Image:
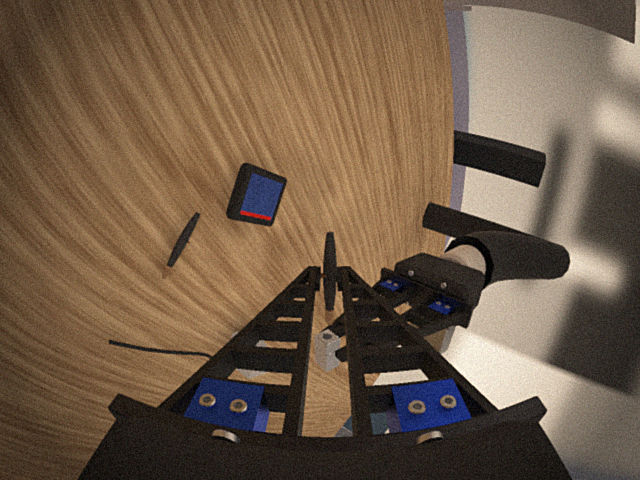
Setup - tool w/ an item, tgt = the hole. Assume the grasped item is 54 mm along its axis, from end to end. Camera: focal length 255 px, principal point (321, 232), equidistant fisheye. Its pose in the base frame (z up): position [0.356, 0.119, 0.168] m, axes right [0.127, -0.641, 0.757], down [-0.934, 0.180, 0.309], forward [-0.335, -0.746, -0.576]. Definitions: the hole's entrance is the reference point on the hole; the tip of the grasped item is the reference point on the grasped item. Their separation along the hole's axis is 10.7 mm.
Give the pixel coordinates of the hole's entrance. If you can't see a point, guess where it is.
(327, 336)

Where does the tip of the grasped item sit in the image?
(329, 323)

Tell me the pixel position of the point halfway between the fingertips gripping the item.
(328, 270)

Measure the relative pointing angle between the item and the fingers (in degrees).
90°

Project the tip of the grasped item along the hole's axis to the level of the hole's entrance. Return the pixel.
(329, 338)

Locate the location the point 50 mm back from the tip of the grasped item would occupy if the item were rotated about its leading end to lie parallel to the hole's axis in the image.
(330, 240)

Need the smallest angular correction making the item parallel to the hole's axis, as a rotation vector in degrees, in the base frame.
[0, 0, 0]

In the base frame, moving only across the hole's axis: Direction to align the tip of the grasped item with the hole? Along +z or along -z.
-z

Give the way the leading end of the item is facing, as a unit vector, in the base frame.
[-0.99, -0.03, 0.15]

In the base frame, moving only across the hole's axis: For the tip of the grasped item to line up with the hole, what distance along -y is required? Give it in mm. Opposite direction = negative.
+0.3

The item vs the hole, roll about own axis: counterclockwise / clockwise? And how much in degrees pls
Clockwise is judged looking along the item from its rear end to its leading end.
Unclear from this view: probably between 41° clockwise and 4° clockwise. I'd look again from closer, or from another side.

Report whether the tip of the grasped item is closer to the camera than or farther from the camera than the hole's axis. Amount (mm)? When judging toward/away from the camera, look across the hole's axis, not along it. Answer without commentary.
closer, 1.4 mm
